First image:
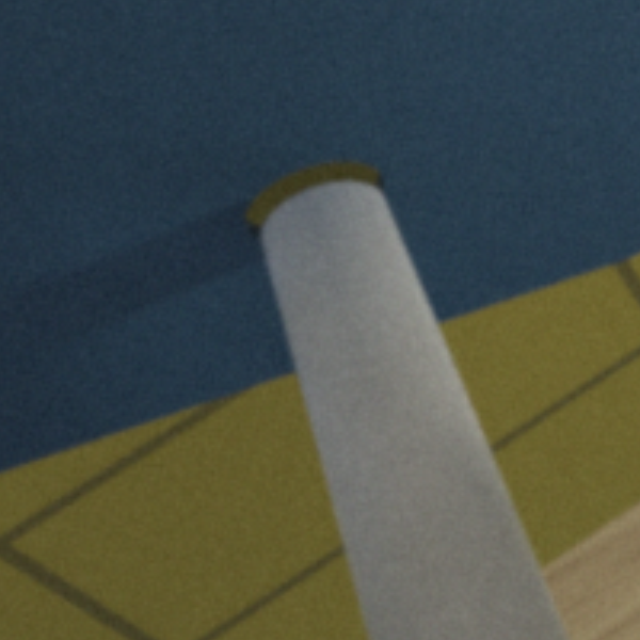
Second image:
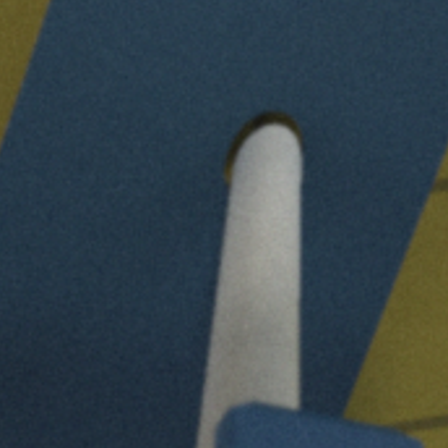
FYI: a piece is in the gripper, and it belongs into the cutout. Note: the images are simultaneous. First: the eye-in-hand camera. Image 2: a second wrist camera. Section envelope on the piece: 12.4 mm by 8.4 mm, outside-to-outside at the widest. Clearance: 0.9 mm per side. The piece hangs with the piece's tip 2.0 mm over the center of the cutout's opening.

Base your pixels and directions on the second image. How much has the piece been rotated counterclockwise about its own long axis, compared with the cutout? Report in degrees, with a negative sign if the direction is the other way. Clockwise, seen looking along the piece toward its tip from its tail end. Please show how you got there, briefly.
Across its tip, its midline runs from (241, 157) to (292, 175)
Matched to the cutout, that would run from (241, 157) to (292, 175)
So it's rolled about 0°
Answer: 0
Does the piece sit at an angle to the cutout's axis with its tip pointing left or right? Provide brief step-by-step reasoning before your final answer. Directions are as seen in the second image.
Tip at (266, 166)
30 mm back along its center line: (256, 315)
If it were straight, that would be at (299, 327)
The difference has a component of 40.5 px left
At about 9.67 px/mm, that's 40.5 / 9.67 = 4.2 mm
Its tail end leans asin(4.2 / 30) = 8° that way, so its tip points right
Answer: right
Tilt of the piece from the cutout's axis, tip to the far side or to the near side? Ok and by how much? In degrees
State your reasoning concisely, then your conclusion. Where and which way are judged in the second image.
Tip at (266, 166)
30 mm back along its center line: (256, 315)
If it were straight, that would be at (299, 327)
The difference has a component of 20.7 px to the near side
At about 8.55 px/mm, that's 20.7 / 8.55 = 2.4 mm
Its tail end leans asin(2.4 / 30) = 5° that way, so its tip points to the far side
Answer: far side, 5°
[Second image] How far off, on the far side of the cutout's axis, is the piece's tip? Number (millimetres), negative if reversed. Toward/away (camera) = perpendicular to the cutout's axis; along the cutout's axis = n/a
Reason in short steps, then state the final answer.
The second image: tip at (266, 166), cutout at (263, 159)
The first image: tip at (322, 216), cutout at (316, 202)
Let g be the gap along the axis, d the offset away from the second image's camera, and s the offset to the right in the second image
s ≈ 0.2 mm
In the second image it looks 0.9 mm out along the axis: 0.53 g + 0.85 d = 0.9
In the first image it looks 0.2 mm across the axis (right is positive): -0.91 d + 0.4 s = 0.2
Solving: g = 1.9 mm, d = -0.1 mm
Answer: -0.1
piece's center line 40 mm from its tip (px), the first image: (432, 536)
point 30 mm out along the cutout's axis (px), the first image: (394, 457)
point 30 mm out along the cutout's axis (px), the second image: (295, 316)
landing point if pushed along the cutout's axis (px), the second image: (264, 157)
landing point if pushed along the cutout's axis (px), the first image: (318, 202)
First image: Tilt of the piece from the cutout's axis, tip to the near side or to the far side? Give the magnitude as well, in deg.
far side, 9°
